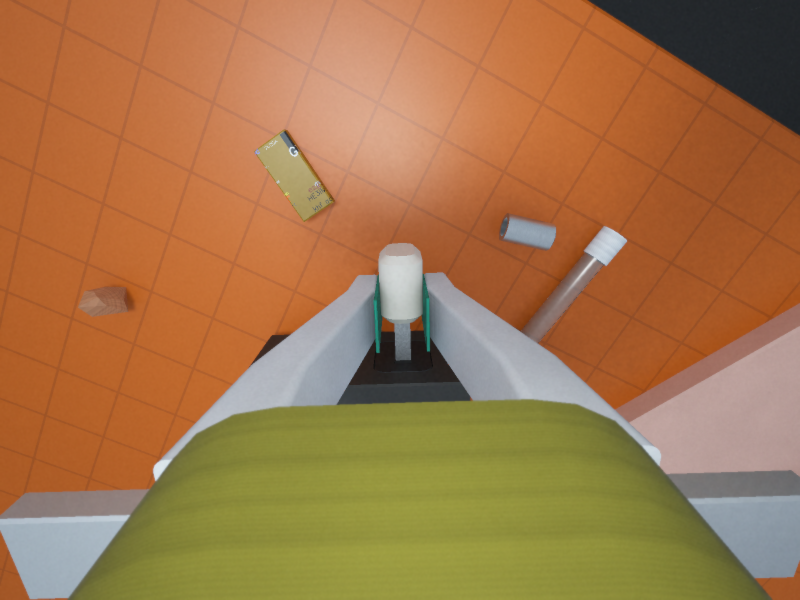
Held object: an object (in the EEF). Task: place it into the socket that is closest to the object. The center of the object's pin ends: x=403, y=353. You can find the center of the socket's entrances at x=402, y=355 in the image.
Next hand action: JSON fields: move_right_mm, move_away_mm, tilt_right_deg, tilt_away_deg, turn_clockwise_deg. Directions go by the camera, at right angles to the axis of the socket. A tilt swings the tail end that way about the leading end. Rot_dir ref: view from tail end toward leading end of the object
{"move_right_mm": -0.2, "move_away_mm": 0.3, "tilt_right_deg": 0, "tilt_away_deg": 0, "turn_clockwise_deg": 0}
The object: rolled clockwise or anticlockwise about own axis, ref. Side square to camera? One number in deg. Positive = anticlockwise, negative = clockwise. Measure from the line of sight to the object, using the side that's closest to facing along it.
0
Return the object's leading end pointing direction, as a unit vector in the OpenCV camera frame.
[0.03, 0.95, 0.32]
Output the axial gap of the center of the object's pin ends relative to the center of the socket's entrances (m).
0.0010
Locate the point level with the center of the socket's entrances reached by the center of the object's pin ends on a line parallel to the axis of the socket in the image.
x=403, y=355
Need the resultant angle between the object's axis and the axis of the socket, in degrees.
0
